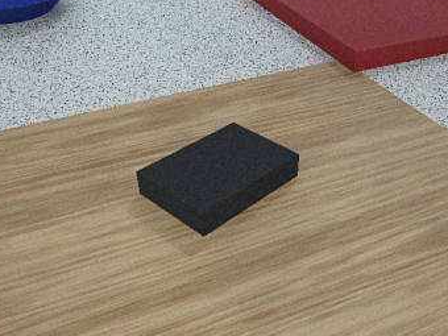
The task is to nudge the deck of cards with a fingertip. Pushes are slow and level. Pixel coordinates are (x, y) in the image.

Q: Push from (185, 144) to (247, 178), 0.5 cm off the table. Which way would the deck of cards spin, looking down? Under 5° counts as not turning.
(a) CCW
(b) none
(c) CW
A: c
